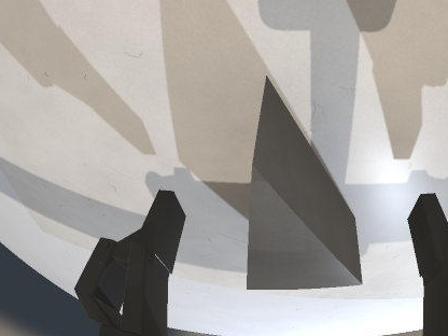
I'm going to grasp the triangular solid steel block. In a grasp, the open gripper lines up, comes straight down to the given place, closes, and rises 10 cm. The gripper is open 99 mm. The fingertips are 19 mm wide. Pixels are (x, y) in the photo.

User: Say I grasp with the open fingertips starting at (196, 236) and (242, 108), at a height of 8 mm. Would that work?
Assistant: No
